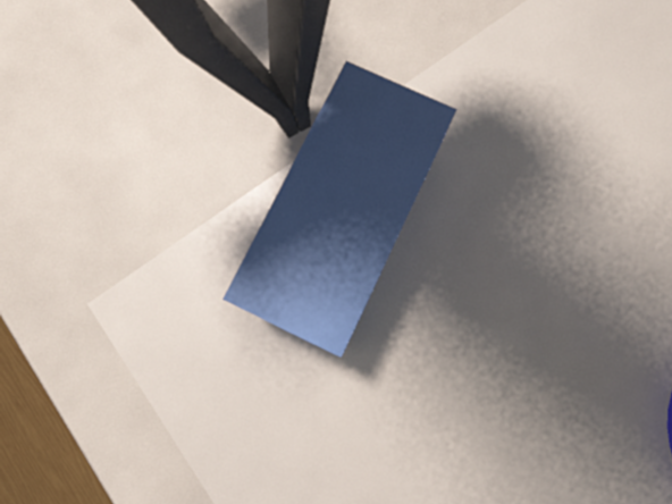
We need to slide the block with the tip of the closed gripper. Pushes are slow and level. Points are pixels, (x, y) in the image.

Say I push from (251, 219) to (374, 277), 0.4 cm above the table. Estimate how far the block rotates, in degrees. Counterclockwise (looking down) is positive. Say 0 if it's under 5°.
53
